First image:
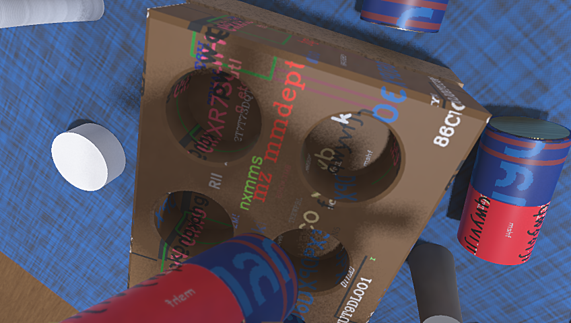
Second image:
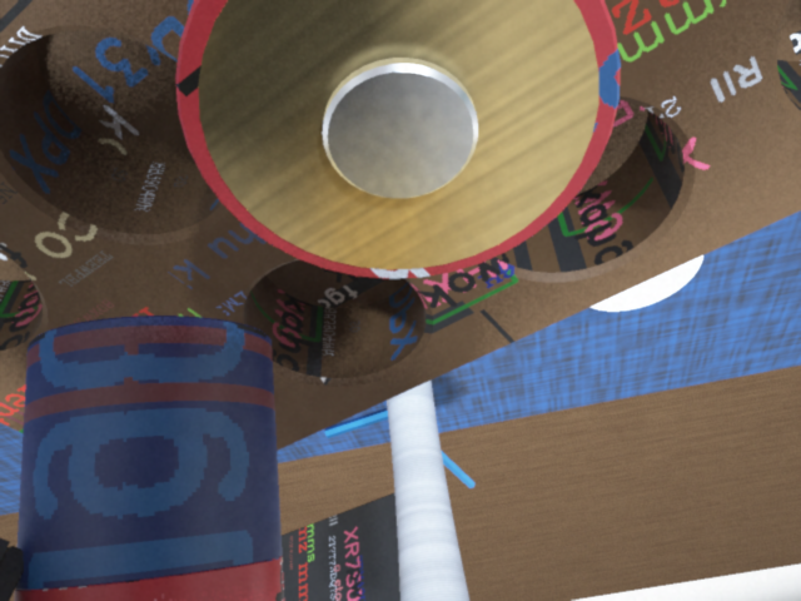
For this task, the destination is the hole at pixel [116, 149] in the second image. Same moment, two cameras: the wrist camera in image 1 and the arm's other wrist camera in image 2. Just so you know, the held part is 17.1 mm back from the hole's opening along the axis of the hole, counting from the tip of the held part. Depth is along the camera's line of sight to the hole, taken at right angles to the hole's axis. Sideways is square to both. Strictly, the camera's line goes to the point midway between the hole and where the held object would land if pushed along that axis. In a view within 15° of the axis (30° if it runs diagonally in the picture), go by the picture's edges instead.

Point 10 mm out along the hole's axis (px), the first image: (304, 287)
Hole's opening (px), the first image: (307, 264)
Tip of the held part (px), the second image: (156, 345)
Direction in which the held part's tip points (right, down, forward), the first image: [0.47, -0.11, 0.88]
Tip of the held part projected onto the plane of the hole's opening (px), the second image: (183, 245)
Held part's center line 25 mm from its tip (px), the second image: (156, 578)
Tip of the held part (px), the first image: (256, 278)
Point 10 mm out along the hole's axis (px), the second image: (92, 203)
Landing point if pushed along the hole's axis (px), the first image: (268, 238)
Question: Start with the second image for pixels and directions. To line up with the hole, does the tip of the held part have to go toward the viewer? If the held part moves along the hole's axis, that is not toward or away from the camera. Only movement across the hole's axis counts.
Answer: Yes
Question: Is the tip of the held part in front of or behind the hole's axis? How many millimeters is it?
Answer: Behind, 11.1 mm
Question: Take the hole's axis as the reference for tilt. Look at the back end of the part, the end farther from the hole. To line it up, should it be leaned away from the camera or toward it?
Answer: Toward it
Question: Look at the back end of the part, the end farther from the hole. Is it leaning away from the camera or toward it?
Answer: Away
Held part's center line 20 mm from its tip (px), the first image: (210, 312)
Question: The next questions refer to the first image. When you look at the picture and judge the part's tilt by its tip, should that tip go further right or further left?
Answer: The tip should go further left.
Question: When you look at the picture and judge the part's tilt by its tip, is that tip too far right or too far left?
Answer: The tip is too far right.
